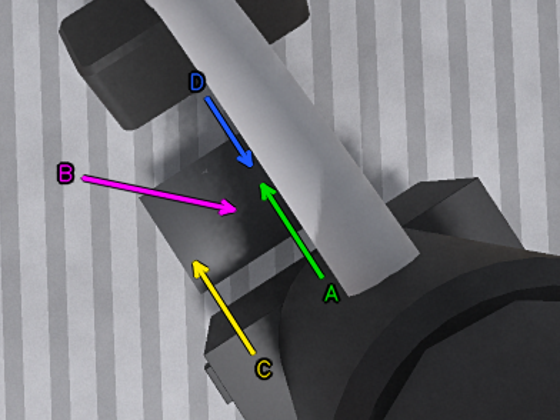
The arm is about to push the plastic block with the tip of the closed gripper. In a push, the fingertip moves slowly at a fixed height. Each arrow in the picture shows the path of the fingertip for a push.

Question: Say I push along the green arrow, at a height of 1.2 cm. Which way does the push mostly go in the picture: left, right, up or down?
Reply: up

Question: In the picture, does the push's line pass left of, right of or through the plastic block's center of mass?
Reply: Right of it

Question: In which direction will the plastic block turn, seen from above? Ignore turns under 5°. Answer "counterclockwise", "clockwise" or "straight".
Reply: counterclockwise
